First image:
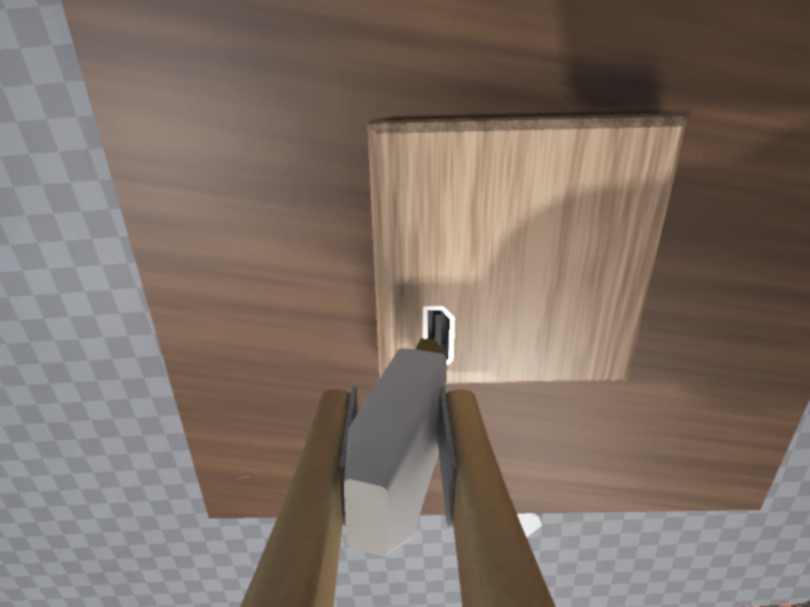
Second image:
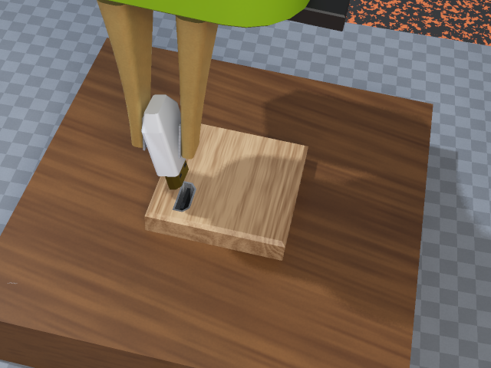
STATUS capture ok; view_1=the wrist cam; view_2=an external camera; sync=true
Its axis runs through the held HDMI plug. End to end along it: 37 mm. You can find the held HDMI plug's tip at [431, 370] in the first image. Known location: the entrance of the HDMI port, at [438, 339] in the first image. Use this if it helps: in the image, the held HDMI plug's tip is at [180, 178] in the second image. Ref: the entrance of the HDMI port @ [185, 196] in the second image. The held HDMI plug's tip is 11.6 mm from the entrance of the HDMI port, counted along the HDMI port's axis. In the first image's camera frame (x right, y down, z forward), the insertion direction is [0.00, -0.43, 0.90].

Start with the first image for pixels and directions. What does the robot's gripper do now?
Tilt the held HDMI plug's rear end 15.7° right and 5.8° away from the camera, pivoting on its tip. Move the held HDMI plug 2.3 mm right. Then push it straight in.
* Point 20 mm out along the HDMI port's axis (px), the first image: [447, 395]
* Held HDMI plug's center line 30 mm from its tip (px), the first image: [384, 477]
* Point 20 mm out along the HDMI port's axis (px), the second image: [186, 164]
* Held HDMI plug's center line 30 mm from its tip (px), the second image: [160, 119]
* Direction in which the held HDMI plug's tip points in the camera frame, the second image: [0.19, 0.72, 0.66]
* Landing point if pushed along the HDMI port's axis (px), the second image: [179, 196]
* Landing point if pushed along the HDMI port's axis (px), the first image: [428, 341]
